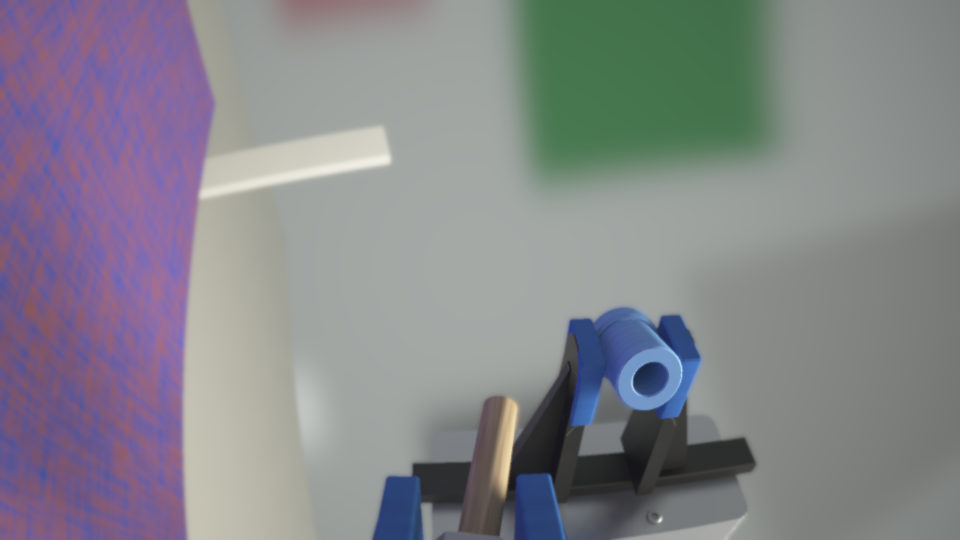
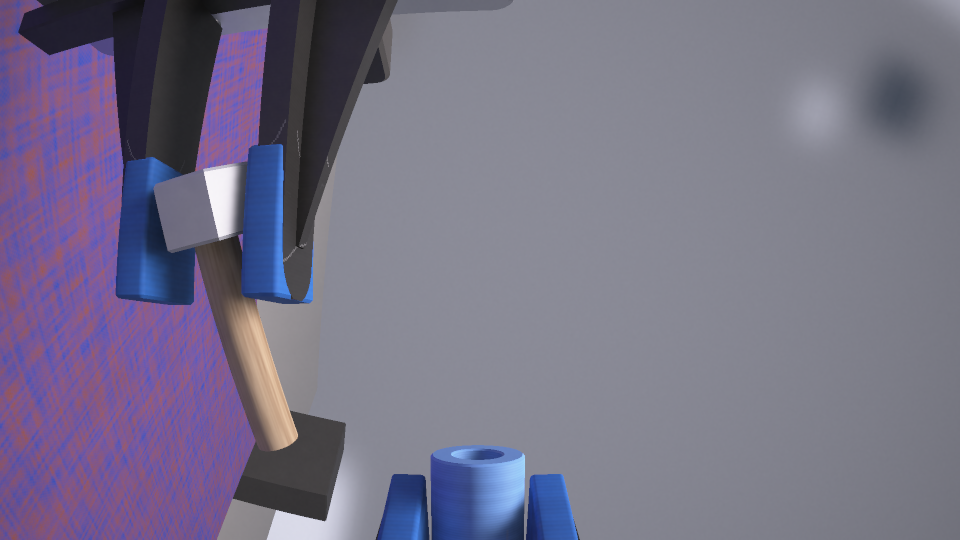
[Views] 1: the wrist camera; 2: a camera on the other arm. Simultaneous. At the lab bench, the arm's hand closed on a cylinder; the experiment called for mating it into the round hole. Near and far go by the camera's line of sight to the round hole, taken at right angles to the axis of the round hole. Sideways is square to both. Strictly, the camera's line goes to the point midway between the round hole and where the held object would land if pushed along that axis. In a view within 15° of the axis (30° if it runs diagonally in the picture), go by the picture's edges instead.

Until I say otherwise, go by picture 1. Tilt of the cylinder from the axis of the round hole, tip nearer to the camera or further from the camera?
nearer
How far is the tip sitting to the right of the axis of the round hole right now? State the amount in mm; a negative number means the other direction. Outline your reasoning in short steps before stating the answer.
Tip at (500, 407), round hole at (650, 379)
Gap along the axis ≈ 1.7 mm
Pushed straight in, it lands at (499, 403)
Its miss has a component of 147.4 px to the left
Scale that way ≈ 4.59 px/mm
Offset = 147.4 / 4.59 = 32.1 mm
Answer: -32.1
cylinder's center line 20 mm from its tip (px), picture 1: (487, 483)
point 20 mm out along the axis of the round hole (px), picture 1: (684, 424)
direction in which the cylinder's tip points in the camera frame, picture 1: [0.15, -0.53, 0.83]
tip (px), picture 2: (278, 440)
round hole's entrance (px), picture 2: (477, 453)
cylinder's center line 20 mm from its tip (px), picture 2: (241, 331)
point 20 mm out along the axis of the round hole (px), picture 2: (477, 337)
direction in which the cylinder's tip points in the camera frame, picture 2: [0.20, 0.96, 0.19]
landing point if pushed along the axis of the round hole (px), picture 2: (278, 450)
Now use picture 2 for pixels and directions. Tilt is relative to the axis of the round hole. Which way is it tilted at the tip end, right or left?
right
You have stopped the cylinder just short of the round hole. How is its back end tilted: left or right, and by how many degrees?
Left, 15°
